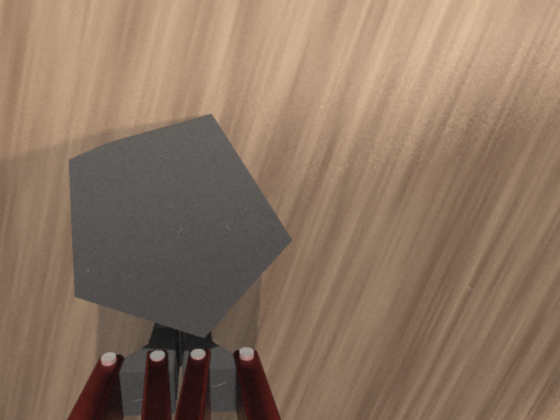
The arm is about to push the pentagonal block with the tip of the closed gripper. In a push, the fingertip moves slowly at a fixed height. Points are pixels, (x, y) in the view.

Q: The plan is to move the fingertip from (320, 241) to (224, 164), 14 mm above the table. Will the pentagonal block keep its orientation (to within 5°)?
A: No
